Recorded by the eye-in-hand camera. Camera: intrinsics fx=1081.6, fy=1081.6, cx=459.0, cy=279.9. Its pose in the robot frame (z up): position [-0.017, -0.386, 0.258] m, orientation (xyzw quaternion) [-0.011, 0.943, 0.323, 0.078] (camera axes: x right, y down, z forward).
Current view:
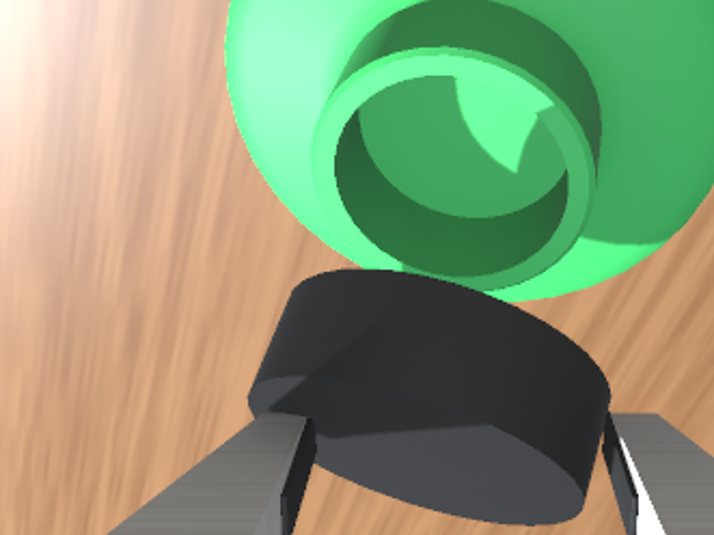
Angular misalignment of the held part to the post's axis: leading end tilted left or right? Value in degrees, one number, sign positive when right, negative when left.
4
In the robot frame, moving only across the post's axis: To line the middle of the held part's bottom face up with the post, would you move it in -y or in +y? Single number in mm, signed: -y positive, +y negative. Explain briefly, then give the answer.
Move right ≈ -6.0 mm, along [-0.97, 0.24, 0.00]
Move away from the camera ≈ -16.2 mm, along [0.24, 0.97, 0.00]
y: -6.0 × 0.24 + -16.2 × 0.97 = -17.2 mm
Answer: 17.2
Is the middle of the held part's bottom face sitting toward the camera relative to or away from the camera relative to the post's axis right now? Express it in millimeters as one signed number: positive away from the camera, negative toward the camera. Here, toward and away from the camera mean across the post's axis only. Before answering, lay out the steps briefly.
Leading end at [447, 356], post at [449, 182]
Gap along the axis ≈ 18.1 mm
Pushed straight on, it lands at [466, 278]
Its miss has a component of 88.0 px away from the camera
Scale that way ≈ 5.42 px/mm
Offset = 88.0 / 5.42 = 16.2 mm
Answer: 16.2
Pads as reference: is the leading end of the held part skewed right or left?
Right
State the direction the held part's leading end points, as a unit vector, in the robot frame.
[-0.16, -0.39, -0.91]
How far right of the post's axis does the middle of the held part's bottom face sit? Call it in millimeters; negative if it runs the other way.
6.0
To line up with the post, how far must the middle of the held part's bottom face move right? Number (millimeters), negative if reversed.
-6.0
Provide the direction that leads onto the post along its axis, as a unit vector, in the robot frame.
[0.00, 0.00, -1.00]
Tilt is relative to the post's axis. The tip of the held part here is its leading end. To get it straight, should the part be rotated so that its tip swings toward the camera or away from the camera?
Away from the camera
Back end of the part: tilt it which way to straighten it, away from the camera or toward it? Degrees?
Toward the camera, 25°
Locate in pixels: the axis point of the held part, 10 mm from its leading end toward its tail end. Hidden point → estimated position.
[425, 421]
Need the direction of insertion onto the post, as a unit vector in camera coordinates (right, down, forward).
[0.15, -0.61, 0.78]
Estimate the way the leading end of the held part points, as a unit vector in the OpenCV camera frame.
[0.29, -0.85, 0.44]
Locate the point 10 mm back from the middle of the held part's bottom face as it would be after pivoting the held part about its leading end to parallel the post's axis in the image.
[434, 406]
